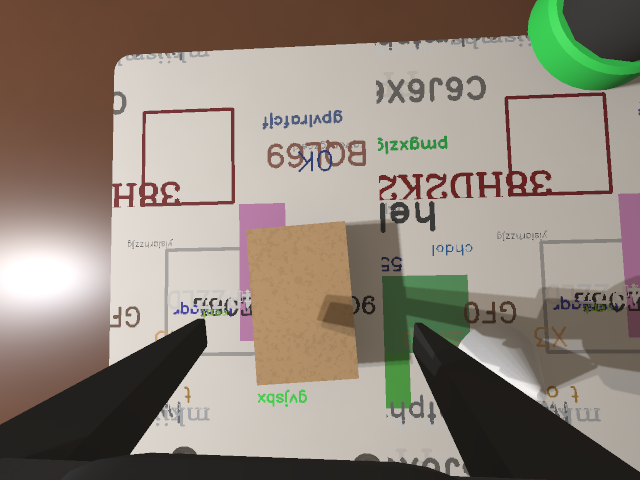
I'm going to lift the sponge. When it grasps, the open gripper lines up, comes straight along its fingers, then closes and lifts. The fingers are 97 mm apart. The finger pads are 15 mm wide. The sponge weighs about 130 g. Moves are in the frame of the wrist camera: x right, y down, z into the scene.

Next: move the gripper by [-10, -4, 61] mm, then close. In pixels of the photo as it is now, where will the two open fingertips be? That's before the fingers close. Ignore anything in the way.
[227, 296] and [367, 298]

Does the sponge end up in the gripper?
Yes.
